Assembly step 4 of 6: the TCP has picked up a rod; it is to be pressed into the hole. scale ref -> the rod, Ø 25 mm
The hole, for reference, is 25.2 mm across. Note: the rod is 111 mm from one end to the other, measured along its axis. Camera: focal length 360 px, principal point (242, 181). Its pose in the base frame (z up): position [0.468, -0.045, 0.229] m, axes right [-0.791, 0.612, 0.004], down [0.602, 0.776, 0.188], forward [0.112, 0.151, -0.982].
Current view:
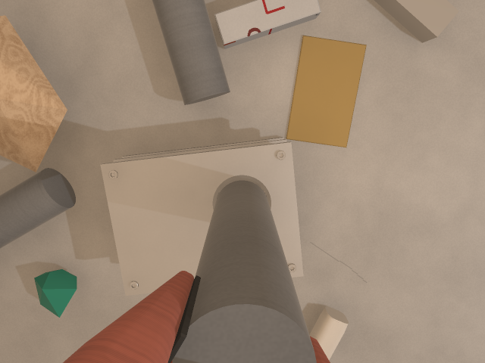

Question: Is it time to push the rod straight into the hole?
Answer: Yes. It's lined up and straight, so push it straight in.

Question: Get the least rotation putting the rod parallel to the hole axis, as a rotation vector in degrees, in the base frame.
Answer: [0, 0, 0]

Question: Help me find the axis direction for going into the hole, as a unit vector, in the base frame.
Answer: [0.00, 0.00, -1.00]
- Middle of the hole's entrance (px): (241, 203)
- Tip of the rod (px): (242, 206)
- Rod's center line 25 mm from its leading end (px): (242, 221)
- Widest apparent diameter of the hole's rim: 52 px
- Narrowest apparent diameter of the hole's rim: 50 px
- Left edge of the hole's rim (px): (216, 204)
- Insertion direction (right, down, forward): [0.00, -0.19, 0.98]
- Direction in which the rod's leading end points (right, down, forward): [0.00, -0.19, 0.98]
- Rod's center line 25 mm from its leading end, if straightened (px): (242, 221)
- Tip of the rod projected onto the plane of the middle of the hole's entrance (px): (242, 203)
